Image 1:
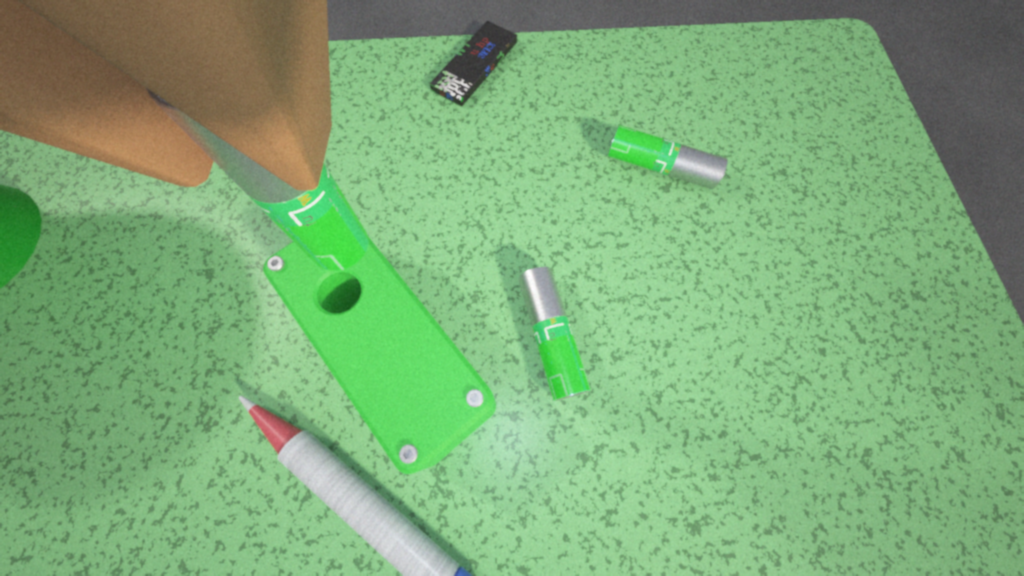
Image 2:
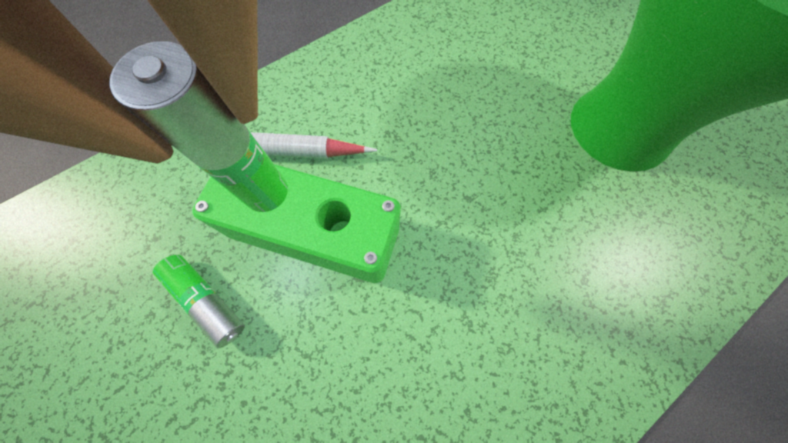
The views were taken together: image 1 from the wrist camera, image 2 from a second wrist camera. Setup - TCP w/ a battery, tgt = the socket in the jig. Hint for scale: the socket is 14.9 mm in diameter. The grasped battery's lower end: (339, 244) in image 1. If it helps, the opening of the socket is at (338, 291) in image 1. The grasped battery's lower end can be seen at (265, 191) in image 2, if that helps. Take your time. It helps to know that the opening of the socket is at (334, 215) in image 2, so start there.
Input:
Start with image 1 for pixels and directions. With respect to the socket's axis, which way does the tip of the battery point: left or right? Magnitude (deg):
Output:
1.0° left
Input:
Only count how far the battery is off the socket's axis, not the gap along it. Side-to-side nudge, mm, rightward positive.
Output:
-16 mm
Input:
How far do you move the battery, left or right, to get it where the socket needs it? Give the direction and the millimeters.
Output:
16 mm left
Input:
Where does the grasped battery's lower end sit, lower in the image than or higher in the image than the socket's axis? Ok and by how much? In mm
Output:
2 mm lower
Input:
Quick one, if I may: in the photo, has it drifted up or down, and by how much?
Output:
Down, 2 mm
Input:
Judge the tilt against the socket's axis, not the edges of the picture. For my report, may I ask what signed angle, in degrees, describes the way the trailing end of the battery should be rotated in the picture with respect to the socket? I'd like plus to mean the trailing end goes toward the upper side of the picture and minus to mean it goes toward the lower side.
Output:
-1.8°
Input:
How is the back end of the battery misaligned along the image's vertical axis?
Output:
Tilted up
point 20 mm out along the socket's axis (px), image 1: (311, 268)
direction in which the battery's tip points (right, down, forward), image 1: [-0.02, 0.37, 0.93]
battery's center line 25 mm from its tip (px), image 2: (226, 150)
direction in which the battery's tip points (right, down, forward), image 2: [-0.01, 0.31, 0.95]
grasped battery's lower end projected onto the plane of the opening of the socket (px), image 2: (299, 230)
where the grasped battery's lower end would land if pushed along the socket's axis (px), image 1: (385, 296)
